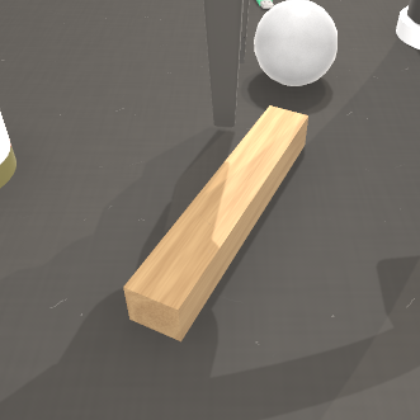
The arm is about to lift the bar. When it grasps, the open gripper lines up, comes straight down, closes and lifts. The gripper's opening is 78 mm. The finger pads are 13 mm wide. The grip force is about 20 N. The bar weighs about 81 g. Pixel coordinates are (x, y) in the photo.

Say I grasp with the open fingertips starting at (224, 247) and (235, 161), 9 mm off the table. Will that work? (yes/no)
no
